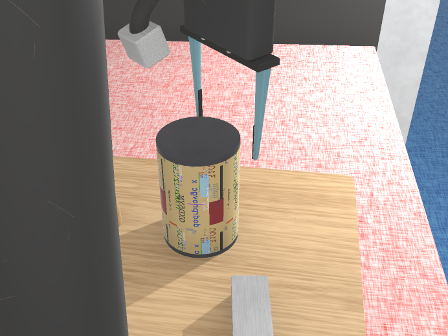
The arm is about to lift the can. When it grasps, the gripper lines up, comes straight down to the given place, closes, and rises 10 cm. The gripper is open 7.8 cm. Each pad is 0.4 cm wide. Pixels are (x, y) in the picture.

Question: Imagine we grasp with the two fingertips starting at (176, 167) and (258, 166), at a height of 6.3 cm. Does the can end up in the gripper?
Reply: No.
